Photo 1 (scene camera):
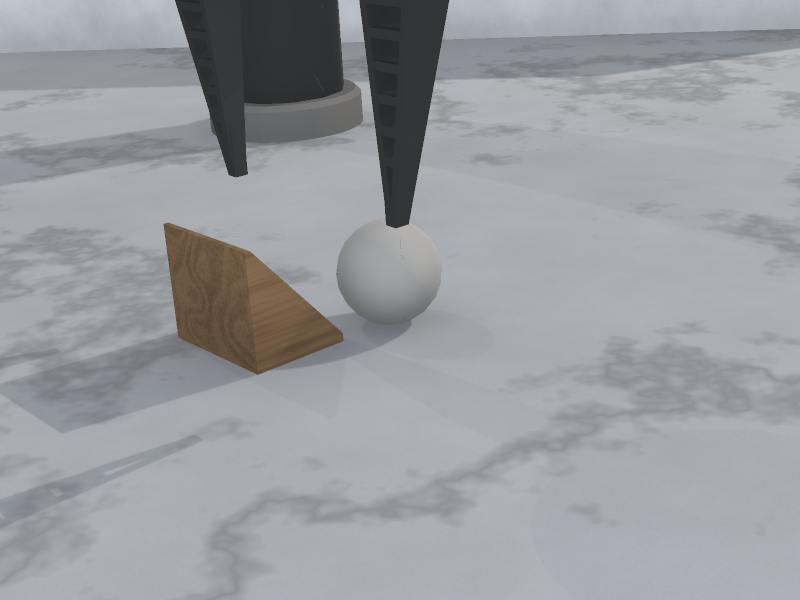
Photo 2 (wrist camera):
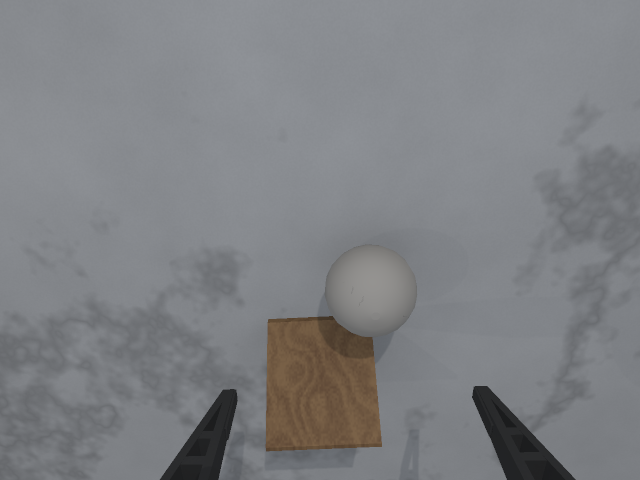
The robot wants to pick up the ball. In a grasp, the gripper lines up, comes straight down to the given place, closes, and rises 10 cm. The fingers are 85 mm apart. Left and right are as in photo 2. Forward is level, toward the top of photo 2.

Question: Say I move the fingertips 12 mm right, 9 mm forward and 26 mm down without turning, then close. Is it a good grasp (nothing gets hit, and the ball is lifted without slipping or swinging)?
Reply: No.

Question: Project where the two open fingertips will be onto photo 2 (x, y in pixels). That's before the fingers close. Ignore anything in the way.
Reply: (275, 330) and (483, 327)

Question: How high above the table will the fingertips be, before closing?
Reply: 23 mm

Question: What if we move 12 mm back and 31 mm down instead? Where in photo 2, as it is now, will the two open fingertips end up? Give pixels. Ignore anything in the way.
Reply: (252, 363) and (445, 360)

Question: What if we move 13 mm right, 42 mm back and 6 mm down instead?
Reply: (279, 461) and (484, 459)

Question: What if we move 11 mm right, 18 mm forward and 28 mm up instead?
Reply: (252, 418) and (550, 414)

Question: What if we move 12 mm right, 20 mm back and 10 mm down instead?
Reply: (275, 415) and (488, 412)

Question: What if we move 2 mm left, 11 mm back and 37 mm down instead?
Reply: (249, 352) and (438, 350)
